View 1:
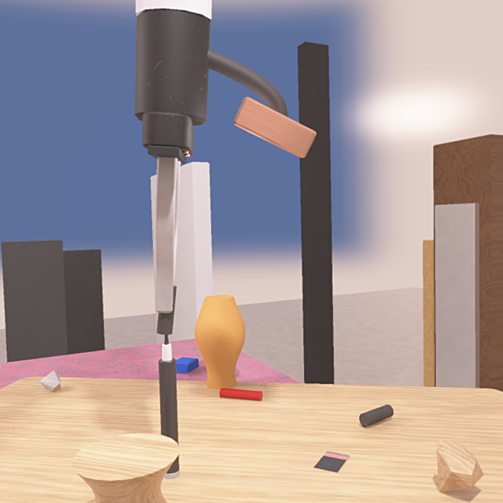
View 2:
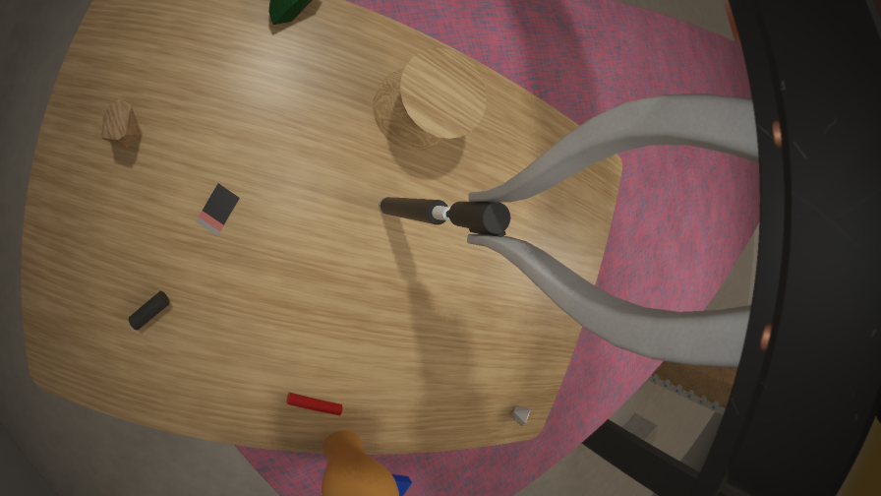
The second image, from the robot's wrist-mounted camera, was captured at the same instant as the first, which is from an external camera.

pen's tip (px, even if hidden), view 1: [166, 334]
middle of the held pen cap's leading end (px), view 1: [164, 333]
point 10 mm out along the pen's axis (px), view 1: [165, 322]
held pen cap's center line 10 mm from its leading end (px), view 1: [165, 321]
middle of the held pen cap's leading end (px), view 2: [460, 213]
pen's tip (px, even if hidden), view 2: [456, 215]
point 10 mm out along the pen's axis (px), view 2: [466, 216]
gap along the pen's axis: 0.001 m
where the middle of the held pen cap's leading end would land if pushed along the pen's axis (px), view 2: [459, 213]
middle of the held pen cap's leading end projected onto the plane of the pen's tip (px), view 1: [164, 334]
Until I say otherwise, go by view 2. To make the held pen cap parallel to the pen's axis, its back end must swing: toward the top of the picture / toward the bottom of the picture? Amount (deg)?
0.6° down
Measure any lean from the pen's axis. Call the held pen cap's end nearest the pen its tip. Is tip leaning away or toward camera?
away
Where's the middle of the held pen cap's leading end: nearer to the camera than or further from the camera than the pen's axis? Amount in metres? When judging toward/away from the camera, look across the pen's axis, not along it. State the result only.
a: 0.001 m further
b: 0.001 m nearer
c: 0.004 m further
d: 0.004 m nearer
a
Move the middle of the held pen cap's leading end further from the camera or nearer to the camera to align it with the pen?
nearer
